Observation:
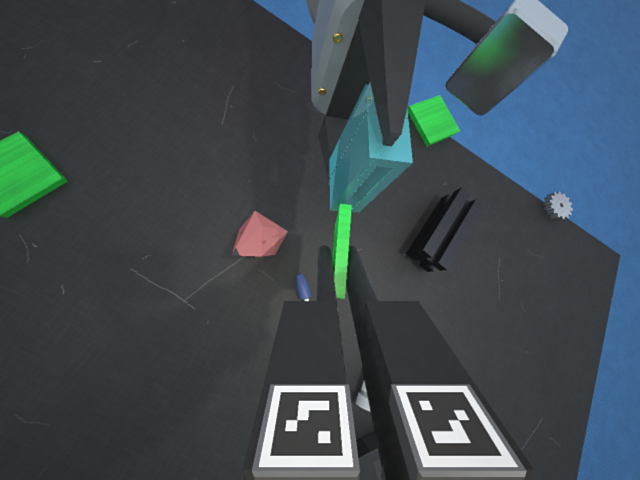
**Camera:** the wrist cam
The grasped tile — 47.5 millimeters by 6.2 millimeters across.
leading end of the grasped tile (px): (342, 216)
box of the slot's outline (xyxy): [342, 166, 392, 208]
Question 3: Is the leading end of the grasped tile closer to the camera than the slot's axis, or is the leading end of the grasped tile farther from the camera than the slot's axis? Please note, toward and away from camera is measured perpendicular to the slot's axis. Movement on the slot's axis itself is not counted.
farther
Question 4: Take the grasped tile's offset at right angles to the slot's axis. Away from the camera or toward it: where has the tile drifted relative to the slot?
Away from it
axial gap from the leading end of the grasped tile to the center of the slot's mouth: 2 mm
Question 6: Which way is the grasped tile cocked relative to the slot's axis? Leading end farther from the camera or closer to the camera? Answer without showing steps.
closer
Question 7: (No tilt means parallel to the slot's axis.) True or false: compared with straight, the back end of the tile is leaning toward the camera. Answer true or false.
false
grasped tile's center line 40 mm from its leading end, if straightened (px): (343, 279)
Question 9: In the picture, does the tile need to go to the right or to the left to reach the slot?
It needs to go to the right.
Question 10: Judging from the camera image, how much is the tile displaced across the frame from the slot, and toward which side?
12 mm toward the left
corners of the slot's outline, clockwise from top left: (377, 166), (392, 168), (353, 208), (342, 207)
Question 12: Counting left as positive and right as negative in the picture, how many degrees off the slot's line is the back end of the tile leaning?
6°
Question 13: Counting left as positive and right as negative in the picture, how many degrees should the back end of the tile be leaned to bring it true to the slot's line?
-6°
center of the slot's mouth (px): (362, 191)
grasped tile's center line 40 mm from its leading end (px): (337, 279)
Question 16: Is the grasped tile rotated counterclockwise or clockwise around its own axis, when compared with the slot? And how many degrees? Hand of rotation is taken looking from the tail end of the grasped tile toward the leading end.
counterclockwise, 13°
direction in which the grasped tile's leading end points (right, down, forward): [0.09, -0.98, 0.17]
